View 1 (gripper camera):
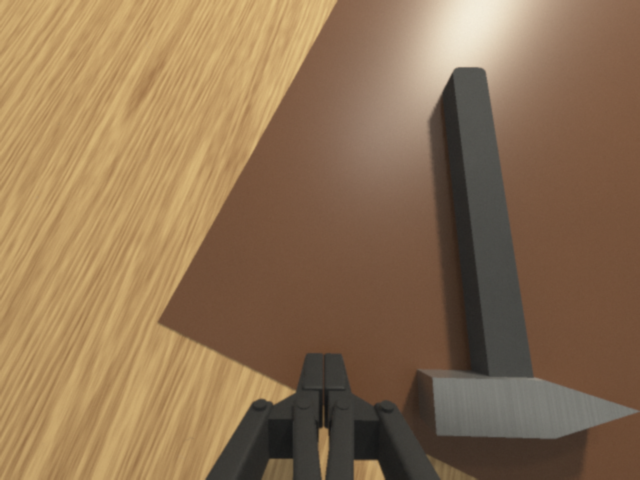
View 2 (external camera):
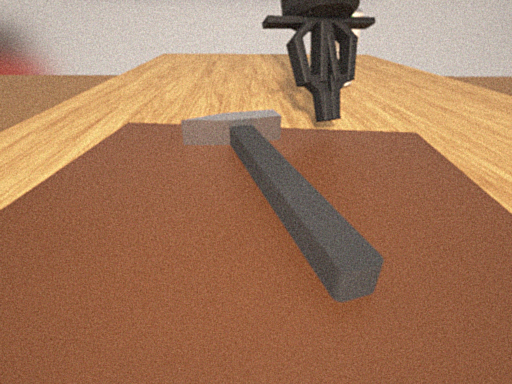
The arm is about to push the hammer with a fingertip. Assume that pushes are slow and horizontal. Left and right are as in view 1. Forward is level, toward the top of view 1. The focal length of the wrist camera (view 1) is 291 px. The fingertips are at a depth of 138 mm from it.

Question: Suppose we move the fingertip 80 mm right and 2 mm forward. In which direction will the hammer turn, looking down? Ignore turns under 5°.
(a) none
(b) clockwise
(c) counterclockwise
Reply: a

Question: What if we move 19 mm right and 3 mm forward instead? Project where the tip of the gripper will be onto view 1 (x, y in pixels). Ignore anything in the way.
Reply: (364, 362)
